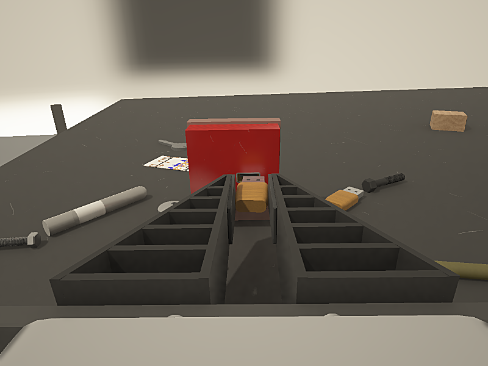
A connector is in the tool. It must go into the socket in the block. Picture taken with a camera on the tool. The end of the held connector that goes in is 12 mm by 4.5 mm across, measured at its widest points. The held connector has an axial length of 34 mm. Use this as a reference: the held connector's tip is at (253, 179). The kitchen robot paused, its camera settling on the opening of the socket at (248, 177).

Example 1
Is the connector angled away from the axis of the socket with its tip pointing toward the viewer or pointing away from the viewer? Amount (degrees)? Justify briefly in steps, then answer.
Tip at (253, 179)
30 mm back along its center line: (251, 202)
If it were straight, that would be at (254, 203)
The difference has a component of 1.2 px toward the viewer
At about 1.89 px/mm, that's 1.2 / 1.89 = 0.6 mm
Its rear end leans asin(0.6 / 30) = 1° that way, so its tip points away from the viewer
Answer: Away, 1°

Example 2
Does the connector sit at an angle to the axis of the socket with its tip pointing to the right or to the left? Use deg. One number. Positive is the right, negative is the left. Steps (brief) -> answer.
Tip at (253, 179)
30 mm back along its center line: (251, 202)
If it were straight, that would be at (254, 203)
The difference has a component of 3.2 px to the left
At about 2.1 px/mm, that's 3.2 / 2.1 = 1.5 mm
Its rear end leans asin(1.5 / 30) = 3° that way, so its tip points to the right
Answer: 3
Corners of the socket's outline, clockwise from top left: (237, 173), (259, 173), (259, 181), (237, 181)
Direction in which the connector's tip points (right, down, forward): [0.06, -0.36, 0.93]
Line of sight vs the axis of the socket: 22°
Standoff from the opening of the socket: 2.1 mm
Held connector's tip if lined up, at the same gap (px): (248, 179)
